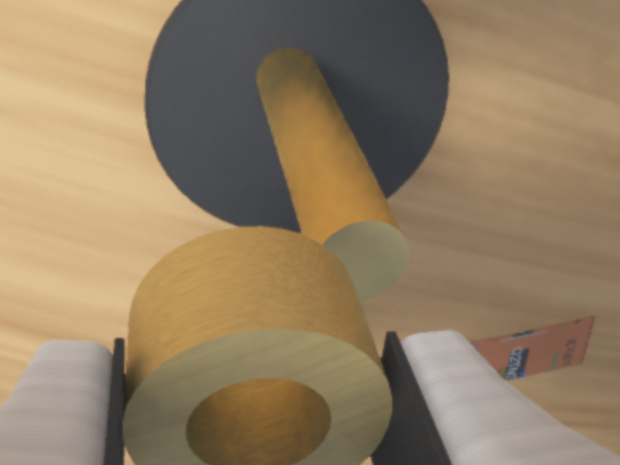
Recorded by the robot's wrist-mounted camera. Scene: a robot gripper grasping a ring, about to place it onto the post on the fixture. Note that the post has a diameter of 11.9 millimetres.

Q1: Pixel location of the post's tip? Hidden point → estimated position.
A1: (361, 262)

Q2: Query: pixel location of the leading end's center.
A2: (244, 319)

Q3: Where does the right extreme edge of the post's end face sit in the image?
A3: (408, 247)

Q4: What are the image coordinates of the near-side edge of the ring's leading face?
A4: (214, 230)

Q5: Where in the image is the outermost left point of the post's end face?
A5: (314, 276)

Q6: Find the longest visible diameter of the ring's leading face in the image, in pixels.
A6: 228 px

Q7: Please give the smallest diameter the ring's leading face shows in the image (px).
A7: 171 px

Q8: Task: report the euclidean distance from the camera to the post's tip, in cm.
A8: 9.7 cm

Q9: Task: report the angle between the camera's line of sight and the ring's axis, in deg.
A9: 39.6°

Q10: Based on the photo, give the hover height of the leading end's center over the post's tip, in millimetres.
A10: 12.3 mm

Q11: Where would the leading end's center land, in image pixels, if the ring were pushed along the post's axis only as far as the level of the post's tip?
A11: (234, 253)

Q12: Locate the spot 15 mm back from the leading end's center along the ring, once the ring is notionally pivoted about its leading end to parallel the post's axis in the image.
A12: (258, 423)

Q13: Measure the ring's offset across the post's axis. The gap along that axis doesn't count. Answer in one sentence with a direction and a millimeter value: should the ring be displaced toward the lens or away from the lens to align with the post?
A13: It should be displaced 6.4 mm away from the lens.

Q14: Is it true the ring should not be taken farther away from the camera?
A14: No

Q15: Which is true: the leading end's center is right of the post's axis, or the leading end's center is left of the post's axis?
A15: Left

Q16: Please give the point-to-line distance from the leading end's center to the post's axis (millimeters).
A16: 15.6 mm
